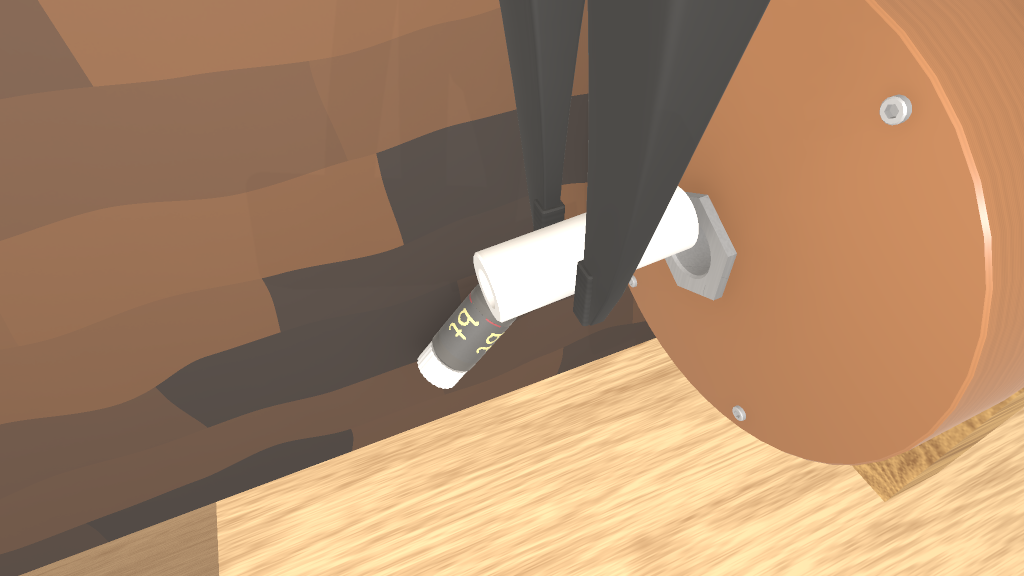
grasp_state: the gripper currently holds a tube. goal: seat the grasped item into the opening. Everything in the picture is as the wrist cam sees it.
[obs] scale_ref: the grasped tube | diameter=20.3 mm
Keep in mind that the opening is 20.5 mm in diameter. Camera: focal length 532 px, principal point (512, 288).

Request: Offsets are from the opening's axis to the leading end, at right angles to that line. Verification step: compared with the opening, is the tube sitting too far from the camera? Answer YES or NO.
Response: NO
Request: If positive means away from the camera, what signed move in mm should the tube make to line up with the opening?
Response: +8.9 mm
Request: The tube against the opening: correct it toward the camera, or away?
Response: away
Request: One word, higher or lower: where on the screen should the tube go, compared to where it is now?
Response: lower
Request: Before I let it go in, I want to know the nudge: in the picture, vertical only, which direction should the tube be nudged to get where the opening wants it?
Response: Down
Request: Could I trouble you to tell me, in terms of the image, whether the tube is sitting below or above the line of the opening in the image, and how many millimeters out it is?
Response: Above, 9.3 mm
